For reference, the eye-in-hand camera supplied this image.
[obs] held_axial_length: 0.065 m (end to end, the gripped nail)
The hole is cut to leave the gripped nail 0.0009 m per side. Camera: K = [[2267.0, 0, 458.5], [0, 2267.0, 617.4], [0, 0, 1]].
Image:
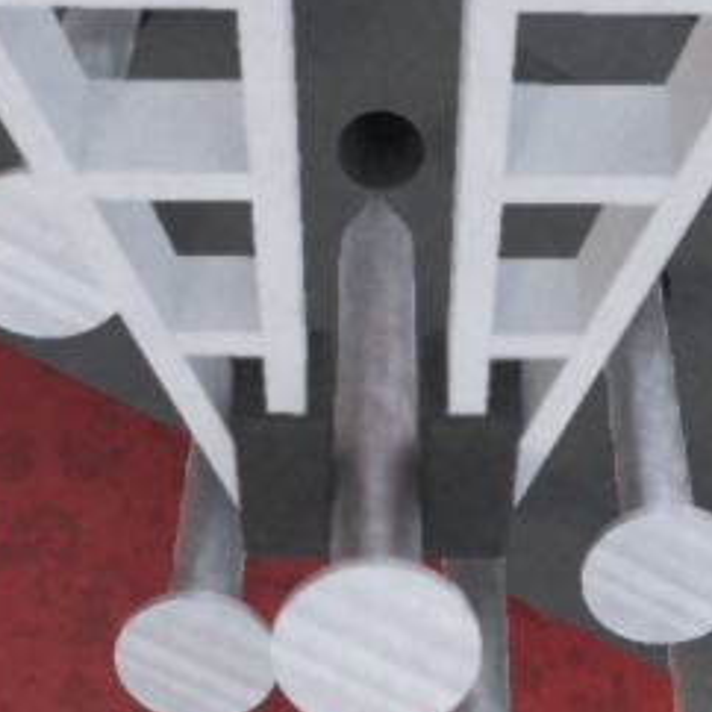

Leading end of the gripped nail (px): [377, 199]
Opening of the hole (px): [380, 150]
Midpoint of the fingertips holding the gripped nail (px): [376, 512]
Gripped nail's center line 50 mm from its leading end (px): [376, 522]
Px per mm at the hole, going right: 11.4
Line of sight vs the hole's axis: 27.9°
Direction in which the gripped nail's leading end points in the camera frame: [-0.03, -0.58, 0.81]
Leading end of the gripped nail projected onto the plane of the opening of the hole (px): [379, 150]
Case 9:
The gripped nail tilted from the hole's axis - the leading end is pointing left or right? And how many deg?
Left, 0.9°
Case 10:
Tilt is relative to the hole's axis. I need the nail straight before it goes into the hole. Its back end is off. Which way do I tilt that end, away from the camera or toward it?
Away from the camera.
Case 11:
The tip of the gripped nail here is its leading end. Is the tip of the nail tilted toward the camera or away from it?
away
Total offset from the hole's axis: 0 mm
